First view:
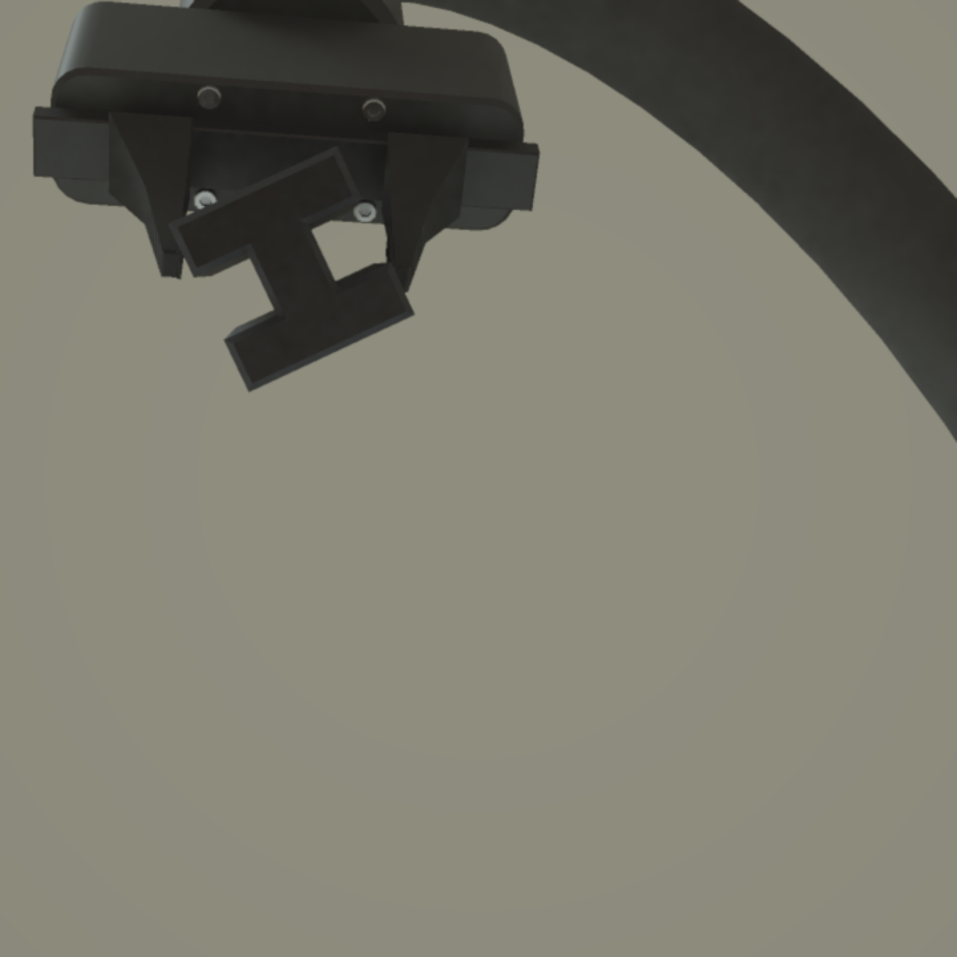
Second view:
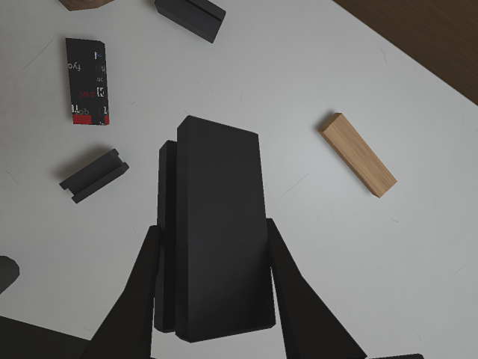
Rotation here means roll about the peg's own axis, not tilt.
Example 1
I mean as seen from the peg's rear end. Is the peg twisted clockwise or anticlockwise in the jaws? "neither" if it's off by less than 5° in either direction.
Clockwise

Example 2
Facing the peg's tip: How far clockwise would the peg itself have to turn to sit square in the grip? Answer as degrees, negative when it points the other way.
28

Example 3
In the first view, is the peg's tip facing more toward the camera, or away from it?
Toward
